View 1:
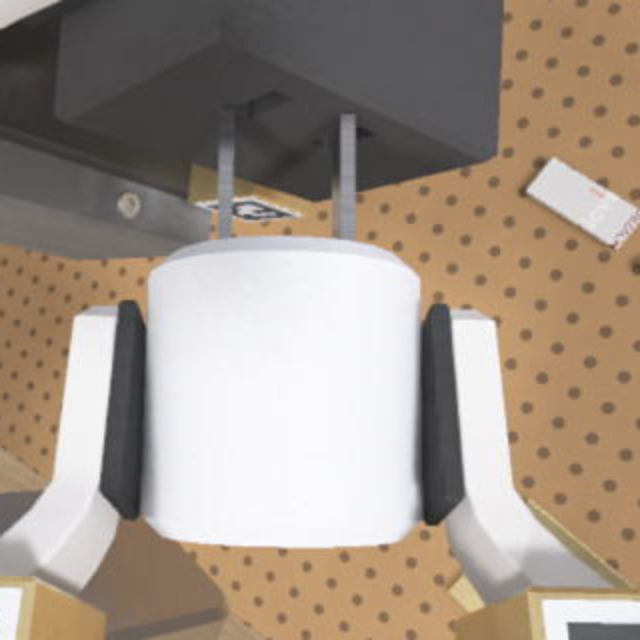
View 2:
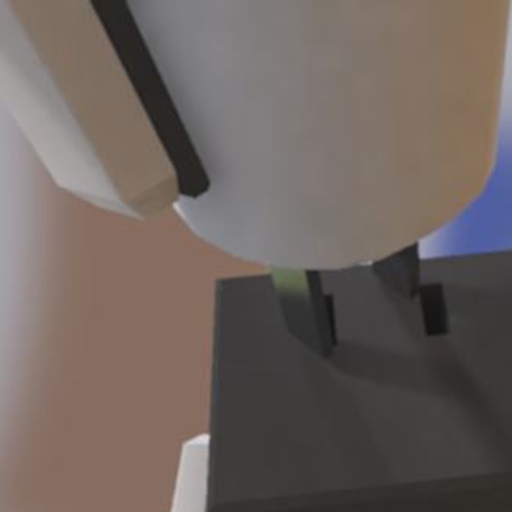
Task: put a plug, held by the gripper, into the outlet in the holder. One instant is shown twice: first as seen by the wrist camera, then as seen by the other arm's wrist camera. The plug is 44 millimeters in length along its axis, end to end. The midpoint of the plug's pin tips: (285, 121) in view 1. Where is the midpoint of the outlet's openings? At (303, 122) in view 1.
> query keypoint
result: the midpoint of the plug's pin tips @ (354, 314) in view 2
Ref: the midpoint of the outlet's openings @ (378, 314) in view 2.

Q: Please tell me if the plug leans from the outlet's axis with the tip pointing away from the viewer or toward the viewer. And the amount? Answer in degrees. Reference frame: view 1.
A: 3° away

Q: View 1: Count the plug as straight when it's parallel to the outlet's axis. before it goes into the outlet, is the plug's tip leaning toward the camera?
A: no

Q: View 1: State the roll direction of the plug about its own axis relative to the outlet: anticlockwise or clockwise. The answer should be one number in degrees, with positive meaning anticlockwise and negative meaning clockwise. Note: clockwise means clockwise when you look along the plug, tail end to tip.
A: 38

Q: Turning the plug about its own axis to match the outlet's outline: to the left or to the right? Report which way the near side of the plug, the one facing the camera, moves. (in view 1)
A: right

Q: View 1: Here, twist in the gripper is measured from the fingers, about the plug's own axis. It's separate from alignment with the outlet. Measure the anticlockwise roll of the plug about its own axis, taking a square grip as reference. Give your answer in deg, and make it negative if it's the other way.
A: -5

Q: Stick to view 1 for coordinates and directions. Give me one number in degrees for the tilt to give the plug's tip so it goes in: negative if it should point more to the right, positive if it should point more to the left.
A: -3°

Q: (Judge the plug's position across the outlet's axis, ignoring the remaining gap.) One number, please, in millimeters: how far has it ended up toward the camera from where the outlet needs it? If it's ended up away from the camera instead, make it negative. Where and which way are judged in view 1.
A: +1.7 mm

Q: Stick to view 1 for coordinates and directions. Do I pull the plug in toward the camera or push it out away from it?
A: Push it out away from the camera, 1.7 mm.
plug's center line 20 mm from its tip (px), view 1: (283, 301)
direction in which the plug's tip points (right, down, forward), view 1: [0.02, -0.99, 0.13]
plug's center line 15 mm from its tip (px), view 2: (338, 191)
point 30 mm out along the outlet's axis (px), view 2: (352, 17)
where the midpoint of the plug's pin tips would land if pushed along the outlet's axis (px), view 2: (355, 317)
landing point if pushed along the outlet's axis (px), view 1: (285, 115)
